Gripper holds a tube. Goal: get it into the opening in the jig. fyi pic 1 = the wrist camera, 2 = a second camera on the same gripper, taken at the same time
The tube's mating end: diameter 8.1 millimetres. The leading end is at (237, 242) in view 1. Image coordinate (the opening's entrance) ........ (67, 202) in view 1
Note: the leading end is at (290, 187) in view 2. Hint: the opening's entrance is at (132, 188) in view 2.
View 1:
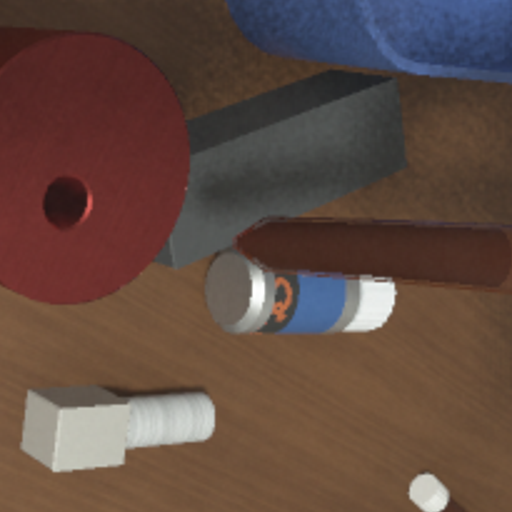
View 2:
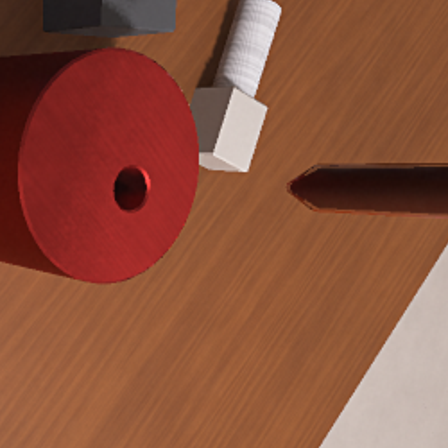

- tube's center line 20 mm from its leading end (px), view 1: (333, 247)
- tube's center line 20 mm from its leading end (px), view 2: (376, 189)
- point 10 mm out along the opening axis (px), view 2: (164, 192)
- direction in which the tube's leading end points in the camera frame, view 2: [-0.43, -0.12, 0.89]
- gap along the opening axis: 42.4 mm
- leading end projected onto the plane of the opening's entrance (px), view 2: (132, 174)
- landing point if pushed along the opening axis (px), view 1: (81, 196)
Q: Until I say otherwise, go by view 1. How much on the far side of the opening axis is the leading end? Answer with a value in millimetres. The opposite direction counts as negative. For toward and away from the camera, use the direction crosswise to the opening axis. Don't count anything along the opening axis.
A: 2.6
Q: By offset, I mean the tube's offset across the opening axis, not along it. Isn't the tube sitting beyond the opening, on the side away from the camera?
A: Yes
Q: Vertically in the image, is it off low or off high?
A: High
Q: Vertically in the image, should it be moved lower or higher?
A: Lower
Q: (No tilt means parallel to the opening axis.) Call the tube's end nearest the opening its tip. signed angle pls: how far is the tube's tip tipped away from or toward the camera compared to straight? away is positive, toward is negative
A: +2.2°
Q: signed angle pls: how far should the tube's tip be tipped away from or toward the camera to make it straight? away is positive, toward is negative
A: -2.2°
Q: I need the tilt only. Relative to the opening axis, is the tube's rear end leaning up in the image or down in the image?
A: up
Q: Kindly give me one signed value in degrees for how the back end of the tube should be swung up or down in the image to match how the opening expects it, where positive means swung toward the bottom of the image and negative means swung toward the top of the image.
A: +9.1°
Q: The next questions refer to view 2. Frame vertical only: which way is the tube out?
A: Toward the top
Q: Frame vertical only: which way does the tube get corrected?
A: Toward the bottom
